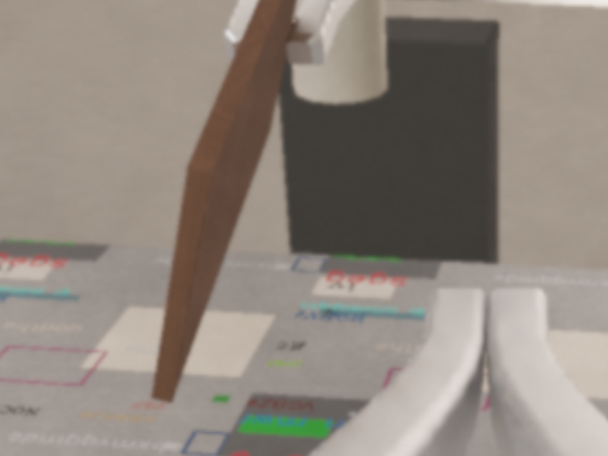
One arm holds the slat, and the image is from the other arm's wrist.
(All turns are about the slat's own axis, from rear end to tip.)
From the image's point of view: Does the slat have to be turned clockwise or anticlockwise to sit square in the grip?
Anticlockwise
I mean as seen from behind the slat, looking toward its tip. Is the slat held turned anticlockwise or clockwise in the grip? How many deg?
Anticlockwise, 17°
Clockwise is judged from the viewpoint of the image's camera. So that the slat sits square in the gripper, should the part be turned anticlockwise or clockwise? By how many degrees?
Anticlockwise, 17°
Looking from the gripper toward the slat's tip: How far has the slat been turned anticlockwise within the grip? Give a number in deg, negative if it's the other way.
17
